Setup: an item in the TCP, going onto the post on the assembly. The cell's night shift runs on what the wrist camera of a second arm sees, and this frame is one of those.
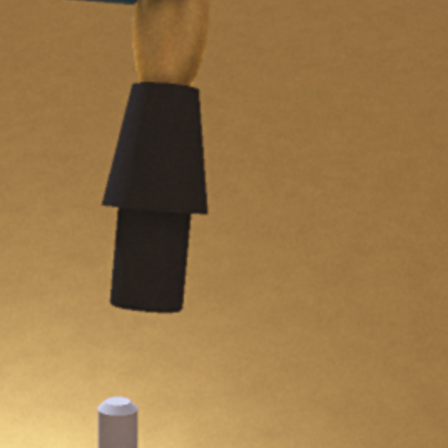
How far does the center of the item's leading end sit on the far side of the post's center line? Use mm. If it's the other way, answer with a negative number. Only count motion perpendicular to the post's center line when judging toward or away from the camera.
+3.5
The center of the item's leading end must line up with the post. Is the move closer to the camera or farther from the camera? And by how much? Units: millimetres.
3.5 mm closer
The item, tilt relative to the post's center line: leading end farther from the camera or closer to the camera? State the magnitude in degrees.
5° closer
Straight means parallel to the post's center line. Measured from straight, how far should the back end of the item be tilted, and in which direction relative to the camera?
5°, toward the camera
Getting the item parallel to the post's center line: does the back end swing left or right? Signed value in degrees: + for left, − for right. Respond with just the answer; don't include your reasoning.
+5
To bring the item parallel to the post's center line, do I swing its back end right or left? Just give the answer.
Left
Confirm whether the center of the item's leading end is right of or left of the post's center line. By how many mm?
3.9 mm right
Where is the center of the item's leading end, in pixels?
(146, 307)
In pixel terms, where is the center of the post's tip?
(117, 401)
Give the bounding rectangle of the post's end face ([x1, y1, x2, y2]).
[105, 397, 130, 405]
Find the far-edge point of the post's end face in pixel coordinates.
(118, 397)
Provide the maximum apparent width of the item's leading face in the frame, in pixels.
73
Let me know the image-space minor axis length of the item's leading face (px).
9
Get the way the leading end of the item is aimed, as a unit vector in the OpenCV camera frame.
[-0.08, 0.99, 0.06]
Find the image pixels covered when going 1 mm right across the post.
7.2
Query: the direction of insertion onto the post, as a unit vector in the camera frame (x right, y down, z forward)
[0.00, 0.99, 0.16]
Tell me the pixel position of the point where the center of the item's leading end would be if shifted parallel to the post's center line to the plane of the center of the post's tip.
(145, 393)
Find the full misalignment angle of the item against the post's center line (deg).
7
